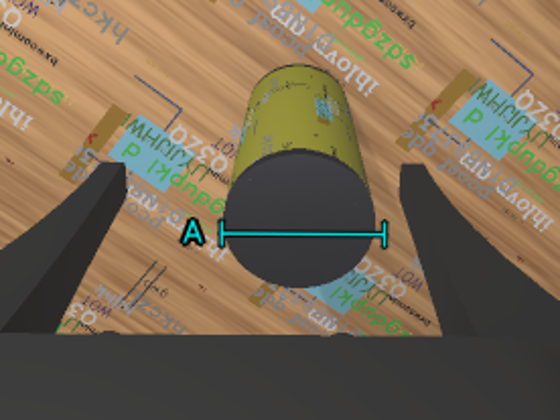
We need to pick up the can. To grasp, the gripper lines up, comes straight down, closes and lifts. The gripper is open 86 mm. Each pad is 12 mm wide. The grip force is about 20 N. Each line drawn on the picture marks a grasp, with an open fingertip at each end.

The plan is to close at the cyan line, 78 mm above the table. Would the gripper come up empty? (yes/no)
yes
